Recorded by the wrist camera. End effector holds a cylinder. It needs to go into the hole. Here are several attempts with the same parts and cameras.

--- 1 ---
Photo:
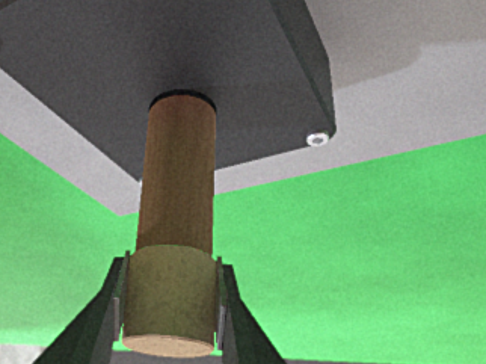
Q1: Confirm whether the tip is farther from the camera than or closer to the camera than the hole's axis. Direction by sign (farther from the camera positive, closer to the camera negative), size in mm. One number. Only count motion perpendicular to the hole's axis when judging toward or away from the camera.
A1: 0.0
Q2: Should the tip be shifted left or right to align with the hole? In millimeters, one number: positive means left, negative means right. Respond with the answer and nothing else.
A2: 0.0
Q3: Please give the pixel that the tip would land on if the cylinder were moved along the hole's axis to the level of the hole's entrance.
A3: (182, 112)

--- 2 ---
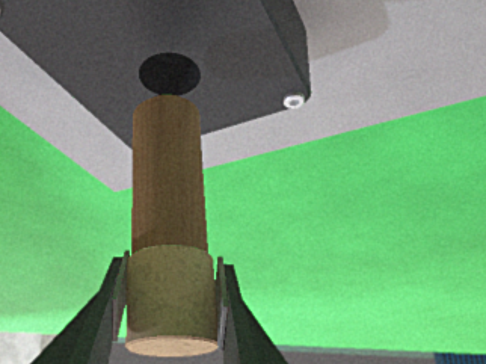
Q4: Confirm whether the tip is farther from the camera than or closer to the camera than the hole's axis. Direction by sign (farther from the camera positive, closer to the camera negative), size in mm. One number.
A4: -4.9
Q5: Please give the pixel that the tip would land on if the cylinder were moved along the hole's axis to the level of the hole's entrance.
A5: (169, 64)

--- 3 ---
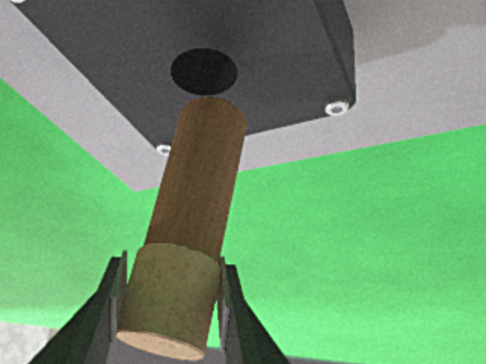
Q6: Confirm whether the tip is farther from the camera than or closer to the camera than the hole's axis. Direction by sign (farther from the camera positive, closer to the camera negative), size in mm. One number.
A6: 2.8
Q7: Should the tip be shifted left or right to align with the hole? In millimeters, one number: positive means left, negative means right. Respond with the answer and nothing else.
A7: 4.5
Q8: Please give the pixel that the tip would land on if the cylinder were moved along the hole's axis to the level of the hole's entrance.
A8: (218, 81)

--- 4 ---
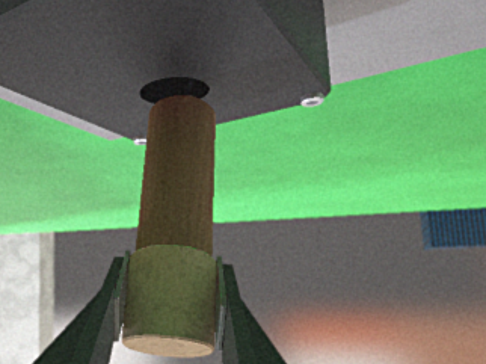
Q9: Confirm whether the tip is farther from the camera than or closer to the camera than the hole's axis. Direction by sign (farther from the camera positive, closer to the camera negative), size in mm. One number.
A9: 5.1
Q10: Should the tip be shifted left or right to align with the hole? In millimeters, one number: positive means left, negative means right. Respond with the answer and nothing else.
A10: 2.1
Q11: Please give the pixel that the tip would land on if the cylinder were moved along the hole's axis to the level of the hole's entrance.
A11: (181, 98)

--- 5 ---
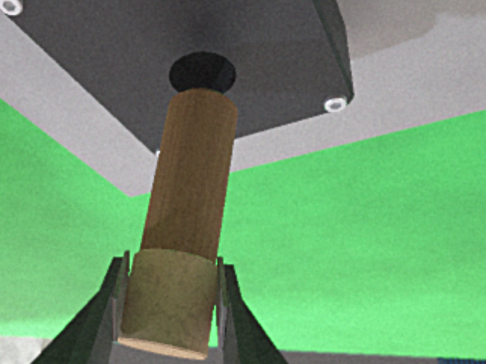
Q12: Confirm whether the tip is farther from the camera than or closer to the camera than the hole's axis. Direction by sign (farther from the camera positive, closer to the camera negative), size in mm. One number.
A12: -1.8
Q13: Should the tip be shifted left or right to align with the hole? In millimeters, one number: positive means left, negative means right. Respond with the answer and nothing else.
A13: 0.8
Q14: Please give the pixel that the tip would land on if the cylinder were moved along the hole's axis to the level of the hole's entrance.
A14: (205, 72)

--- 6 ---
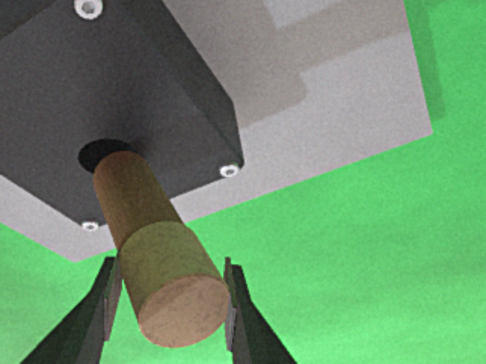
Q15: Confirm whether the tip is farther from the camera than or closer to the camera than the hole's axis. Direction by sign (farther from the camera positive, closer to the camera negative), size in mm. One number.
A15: 4.1
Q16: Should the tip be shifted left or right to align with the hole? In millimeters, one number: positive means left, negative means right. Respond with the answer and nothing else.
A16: 4.1
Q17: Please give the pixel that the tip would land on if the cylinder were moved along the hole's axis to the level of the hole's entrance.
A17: (120, 166)

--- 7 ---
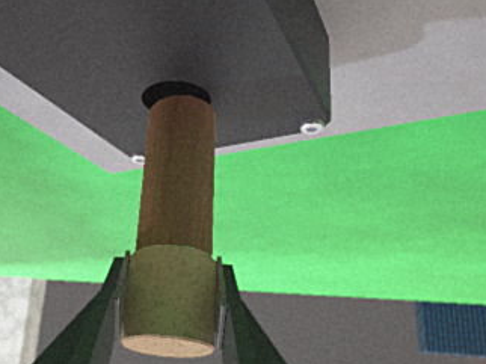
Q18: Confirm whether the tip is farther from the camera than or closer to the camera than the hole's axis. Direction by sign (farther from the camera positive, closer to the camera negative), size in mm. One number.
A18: 4.1
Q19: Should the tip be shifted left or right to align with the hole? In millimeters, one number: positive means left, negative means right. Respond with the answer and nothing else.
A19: 2.1
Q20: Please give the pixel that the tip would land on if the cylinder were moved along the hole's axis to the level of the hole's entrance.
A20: (182, 108)

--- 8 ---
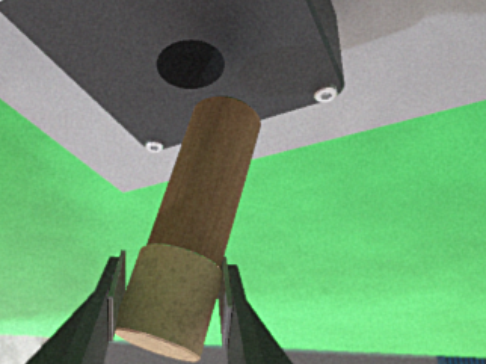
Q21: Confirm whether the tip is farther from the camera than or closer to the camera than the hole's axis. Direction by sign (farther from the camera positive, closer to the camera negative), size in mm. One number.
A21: 4.6
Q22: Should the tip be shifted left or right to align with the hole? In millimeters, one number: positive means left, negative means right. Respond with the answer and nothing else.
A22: 11.1
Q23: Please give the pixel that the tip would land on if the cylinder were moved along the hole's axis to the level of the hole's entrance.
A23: (228, 77)
